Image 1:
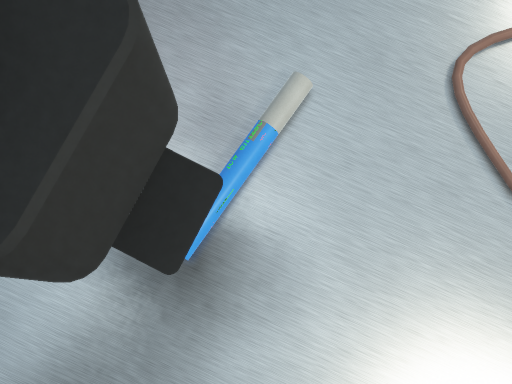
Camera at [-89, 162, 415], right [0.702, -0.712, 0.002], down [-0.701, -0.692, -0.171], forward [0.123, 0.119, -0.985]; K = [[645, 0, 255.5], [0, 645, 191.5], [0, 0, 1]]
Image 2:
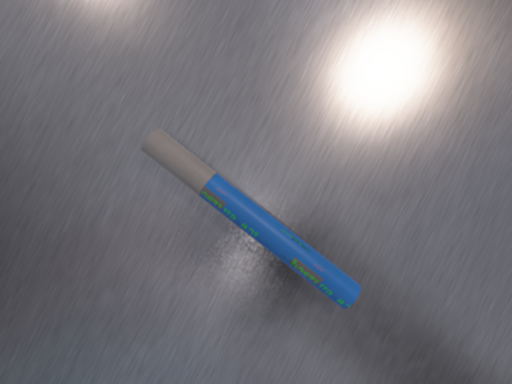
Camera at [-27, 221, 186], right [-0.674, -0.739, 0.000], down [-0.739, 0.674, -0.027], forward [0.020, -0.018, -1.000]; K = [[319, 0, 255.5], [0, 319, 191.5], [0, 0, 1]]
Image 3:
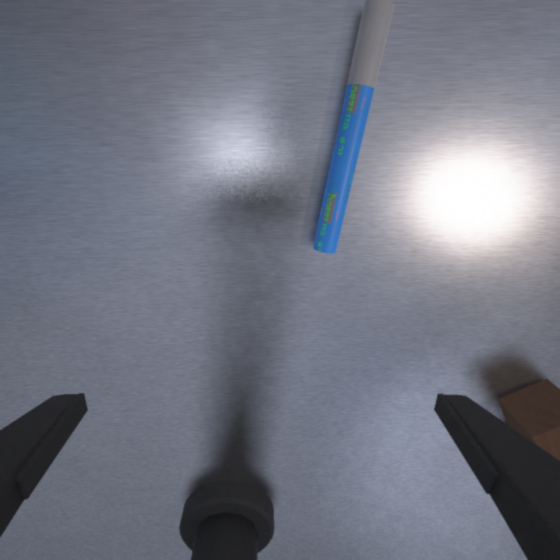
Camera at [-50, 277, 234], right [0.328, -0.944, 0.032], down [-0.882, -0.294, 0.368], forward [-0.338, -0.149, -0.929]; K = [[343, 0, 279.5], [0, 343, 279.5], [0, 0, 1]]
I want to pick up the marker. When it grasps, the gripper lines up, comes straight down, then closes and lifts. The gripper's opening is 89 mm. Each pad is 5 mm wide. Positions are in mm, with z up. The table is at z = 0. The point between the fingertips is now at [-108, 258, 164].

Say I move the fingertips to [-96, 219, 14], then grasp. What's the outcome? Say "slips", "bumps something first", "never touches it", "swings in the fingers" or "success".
slips

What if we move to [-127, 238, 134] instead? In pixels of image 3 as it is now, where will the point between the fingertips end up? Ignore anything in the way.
[299, 397]

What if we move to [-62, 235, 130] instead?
[382, 229]

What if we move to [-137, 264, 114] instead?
[229, 367]

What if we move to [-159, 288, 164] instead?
[114, 508]
